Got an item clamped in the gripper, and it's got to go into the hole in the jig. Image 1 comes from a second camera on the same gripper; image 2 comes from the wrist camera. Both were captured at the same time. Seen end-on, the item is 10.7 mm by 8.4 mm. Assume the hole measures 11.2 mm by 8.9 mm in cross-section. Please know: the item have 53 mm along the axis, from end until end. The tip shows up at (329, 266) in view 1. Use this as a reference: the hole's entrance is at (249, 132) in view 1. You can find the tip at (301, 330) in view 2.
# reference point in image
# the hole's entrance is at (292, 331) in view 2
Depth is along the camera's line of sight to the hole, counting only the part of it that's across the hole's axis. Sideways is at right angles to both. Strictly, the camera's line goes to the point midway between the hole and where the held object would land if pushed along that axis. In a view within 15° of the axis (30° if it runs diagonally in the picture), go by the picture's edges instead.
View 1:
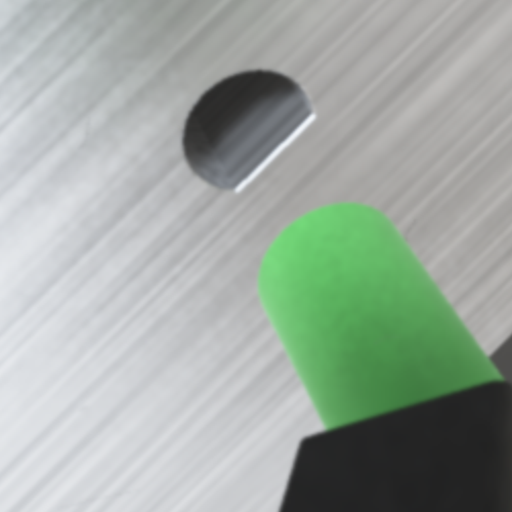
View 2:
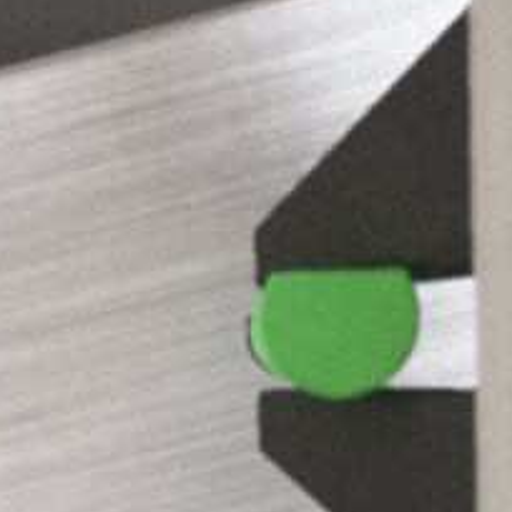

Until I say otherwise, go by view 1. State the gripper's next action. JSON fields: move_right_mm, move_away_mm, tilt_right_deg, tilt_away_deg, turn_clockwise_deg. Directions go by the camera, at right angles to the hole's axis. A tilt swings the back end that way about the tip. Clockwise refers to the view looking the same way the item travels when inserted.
{"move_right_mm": 0.1, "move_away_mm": 0.1, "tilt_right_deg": 0, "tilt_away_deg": 0, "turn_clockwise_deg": -13}
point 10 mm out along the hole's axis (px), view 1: (287, 194)
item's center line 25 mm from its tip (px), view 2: (315, 325)
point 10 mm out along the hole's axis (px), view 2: (296, 330)
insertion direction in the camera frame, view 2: [0.08, -0.03, 1.00]
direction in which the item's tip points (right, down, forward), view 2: [0.08, -0.03, 1.00]
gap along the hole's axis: 20 mm
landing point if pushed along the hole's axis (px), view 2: (293, 332)
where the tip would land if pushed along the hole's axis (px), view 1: (248, 131)
